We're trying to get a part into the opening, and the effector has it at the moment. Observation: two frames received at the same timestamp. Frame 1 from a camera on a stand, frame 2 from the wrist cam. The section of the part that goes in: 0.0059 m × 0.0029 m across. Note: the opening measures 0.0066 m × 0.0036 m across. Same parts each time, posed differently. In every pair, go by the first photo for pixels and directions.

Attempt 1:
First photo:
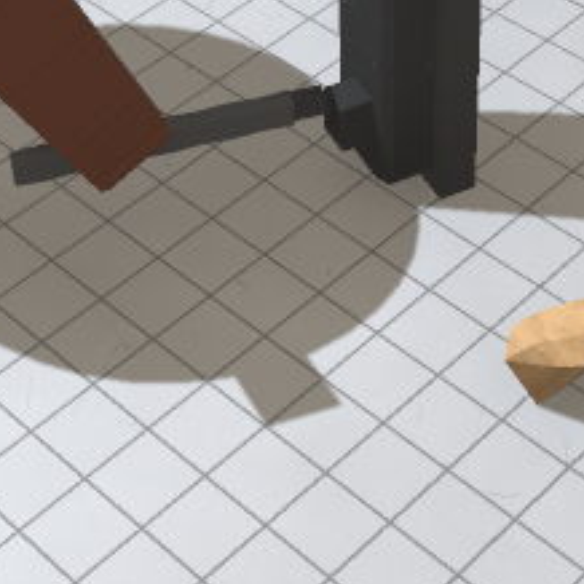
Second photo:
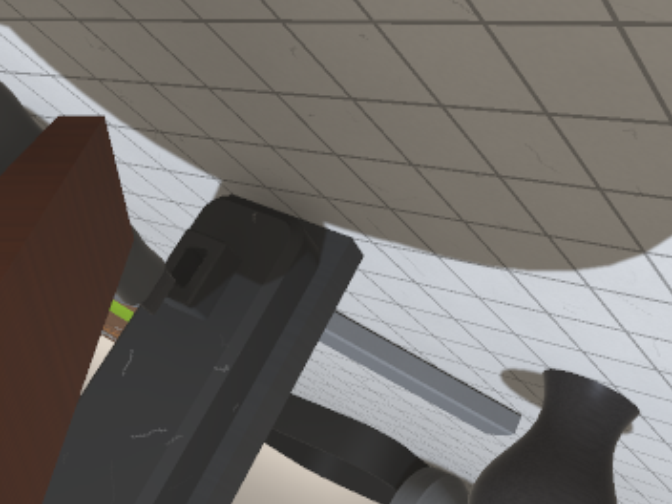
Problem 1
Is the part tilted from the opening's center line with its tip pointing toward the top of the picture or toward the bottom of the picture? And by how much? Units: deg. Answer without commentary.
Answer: Down, 6.3°
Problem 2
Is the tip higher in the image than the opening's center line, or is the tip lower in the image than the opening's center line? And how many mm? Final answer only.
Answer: Higher, 4.1 mm
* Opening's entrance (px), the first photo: (332, 120)
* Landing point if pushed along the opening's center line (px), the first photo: (332, 97)

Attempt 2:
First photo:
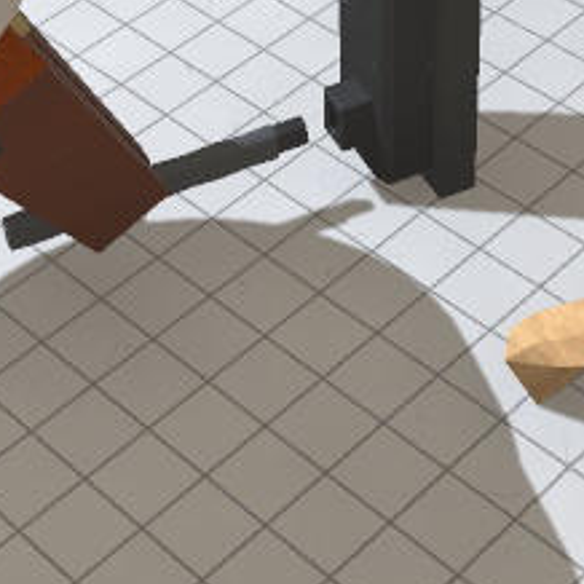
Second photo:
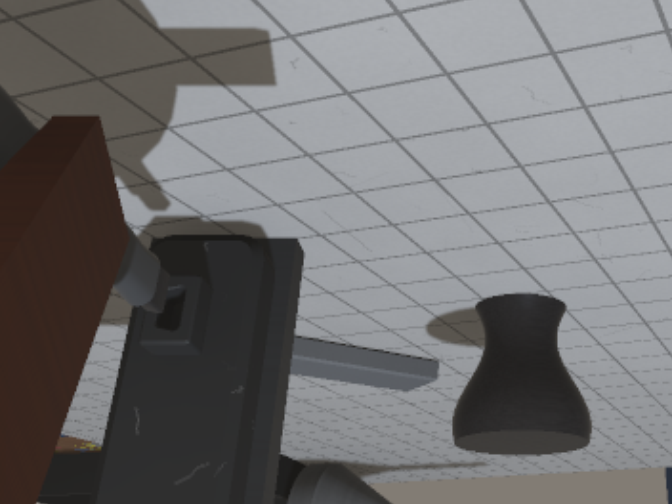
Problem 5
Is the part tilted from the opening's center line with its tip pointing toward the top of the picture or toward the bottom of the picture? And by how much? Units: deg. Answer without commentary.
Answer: 0.0°
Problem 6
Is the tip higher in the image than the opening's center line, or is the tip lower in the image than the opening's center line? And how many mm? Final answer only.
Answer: Lower, 0.1 mm
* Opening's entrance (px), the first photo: (332, 120)
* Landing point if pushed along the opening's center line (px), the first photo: (332, 120)
